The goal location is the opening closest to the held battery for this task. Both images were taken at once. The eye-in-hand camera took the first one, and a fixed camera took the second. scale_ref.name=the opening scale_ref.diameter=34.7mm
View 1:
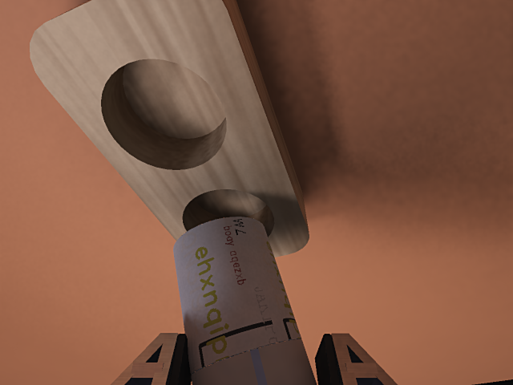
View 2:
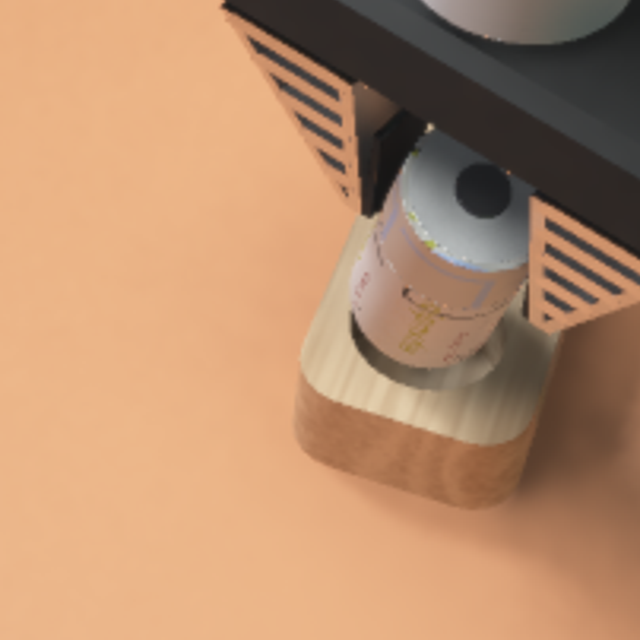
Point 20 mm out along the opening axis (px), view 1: (224, 268)
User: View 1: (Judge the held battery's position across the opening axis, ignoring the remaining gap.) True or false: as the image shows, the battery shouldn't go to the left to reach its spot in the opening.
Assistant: True
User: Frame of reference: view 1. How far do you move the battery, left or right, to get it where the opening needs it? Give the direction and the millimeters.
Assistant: 2.4 mm right
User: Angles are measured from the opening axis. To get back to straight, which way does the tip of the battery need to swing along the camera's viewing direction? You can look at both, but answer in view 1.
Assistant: Away from the camera
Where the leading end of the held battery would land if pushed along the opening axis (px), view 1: (222, 222)
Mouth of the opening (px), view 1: (228, 223)
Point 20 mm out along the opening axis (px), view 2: (438, 267)
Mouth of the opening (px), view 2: (427, 327)
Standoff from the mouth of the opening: 0.87 cm
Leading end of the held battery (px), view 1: (220, 240)
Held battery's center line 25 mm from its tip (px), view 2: (446, 255)
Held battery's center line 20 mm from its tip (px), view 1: (233, 295)
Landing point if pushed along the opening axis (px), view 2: (419, 321)
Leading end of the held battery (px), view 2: (424, 295)
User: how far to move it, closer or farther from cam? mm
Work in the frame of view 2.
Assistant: closer, 1.3 mm
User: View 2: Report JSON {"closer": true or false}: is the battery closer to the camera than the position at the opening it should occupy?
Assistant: {"closer": false}
